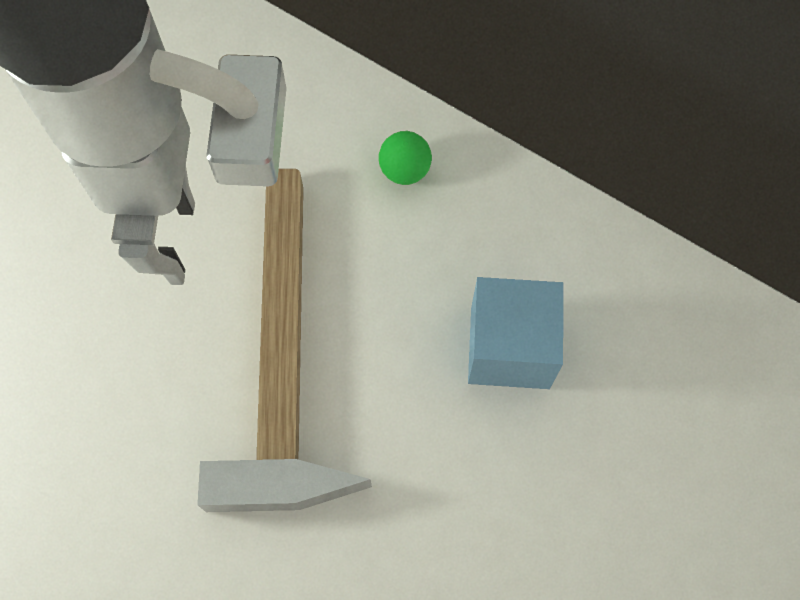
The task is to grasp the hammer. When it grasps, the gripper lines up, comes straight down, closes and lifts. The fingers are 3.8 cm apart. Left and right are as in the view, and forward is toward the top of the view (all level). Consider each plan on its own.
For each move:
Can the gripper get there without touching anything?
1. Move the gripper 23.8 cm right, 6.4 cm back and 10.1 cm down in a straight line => No.
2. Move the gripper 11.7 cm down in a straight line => Yes.
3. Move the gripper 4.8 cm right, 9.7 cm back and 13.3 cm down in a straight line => No.
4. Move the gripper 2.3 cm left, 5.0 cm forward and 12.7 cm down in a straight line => Yes.
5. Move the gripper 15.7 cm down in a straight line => No.
